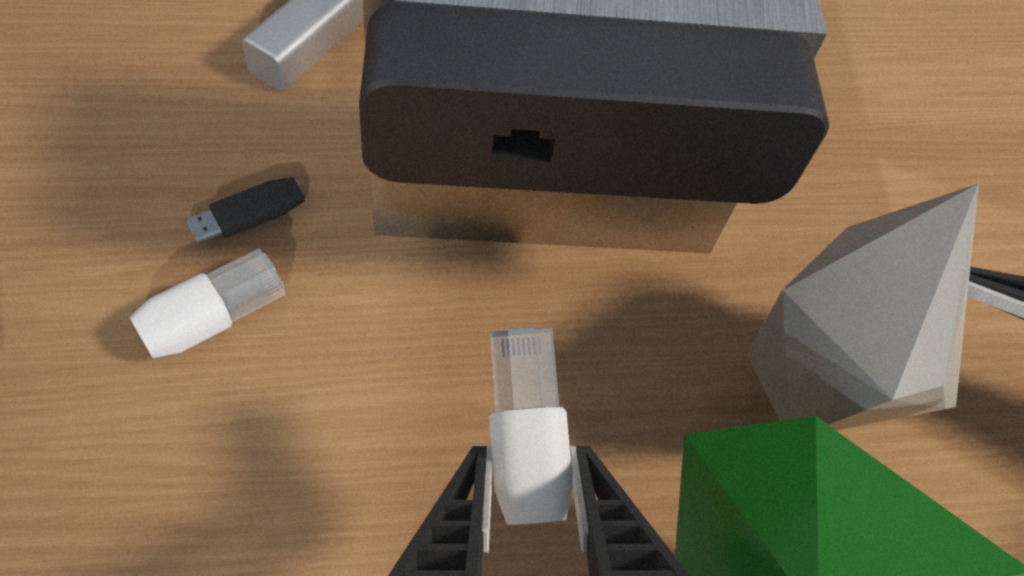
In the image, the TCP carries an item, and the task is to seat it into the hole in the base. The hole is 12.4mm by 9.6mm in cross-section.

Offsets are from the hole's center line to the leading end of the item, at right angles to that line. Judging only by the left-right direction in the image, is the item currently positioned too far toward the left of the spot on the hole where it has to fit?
Yes
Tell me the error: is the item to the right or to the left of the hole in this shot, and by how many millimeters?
To the left, 0.8 millimeters
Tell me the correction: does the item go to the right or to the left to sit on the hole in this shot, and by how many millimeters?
To the right, 0.8 millimeters
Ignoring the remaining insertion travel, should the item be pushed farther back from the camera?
No.
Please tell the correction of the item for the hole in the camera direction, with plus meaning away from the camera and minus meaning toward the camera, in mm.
-8.5 mm
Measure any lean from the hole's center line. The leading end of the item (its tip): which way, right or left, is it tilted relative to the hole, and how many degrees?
Left, 4.1°
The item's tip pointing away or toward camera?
toward
